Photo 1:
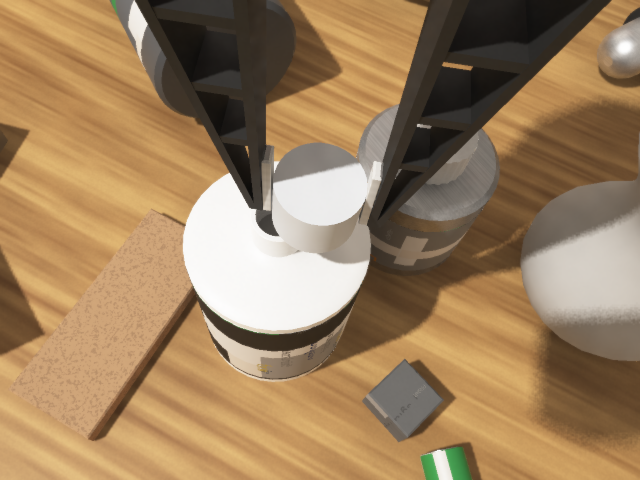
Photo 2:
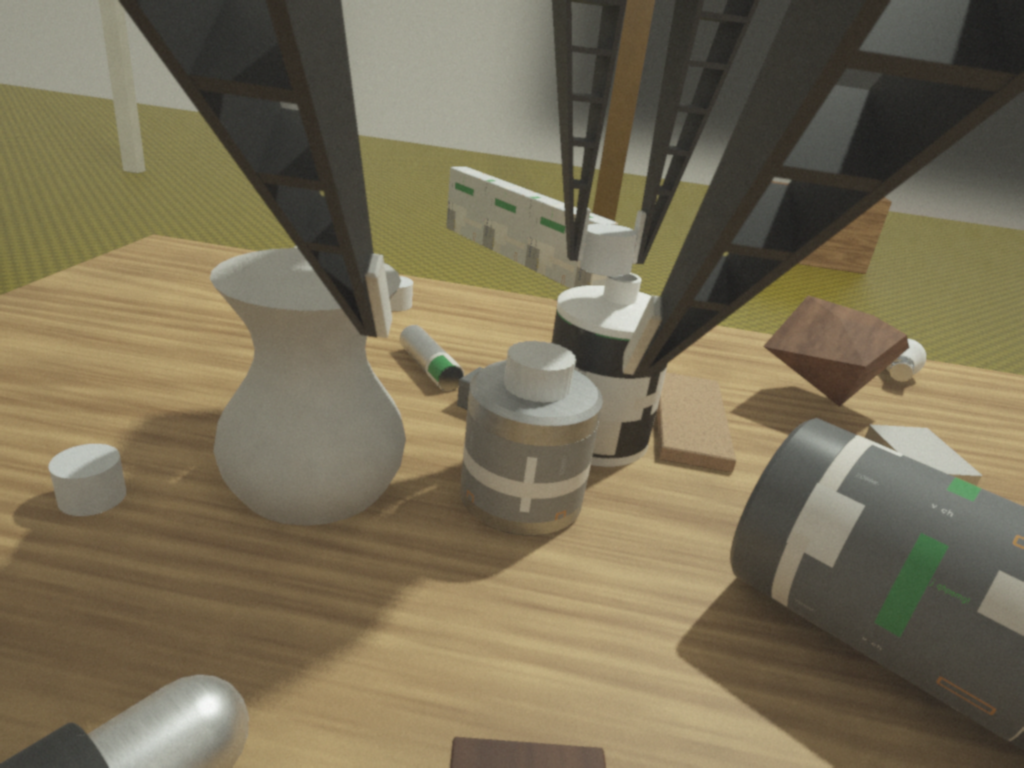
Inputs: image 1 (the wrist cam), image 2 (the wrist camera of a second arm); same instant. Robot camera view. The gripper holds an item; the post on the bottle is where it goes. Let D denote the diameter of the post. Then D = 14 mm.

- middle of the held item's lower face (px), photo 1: x=314, y=214
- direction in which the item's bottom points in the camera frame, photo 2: [-0.08, 0.90, 0.43]
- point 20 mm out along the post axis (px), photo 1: x=279, y=170

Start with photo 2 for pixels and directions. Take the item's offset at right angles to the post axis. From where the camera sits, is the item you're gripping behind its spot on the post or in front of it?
In front

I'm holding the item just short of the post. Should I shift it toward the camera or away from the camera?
I should shift it away from the camera.
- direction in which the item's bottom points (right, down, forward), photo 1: [-0.10, 0.40, 0.91]
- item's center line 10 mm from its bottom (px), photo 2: x=608, y=244
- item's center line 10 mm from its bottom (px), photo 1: x=318, y=194
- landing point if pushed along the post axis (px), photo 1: x=313, y=220
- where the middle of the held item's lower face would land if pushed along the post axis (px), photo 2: x=603, y=275
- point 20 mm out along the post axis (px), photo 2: x=633, y=227
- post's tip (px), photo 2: x=623, y=276
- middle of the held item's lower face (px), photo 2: x=605, y=268

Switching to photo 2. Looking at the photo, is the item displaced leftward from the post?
Yes

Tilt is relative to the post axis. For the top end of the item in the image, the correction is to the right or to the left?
right

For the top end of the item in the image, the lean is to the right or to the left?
left
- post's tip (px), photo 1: x=278, y=215
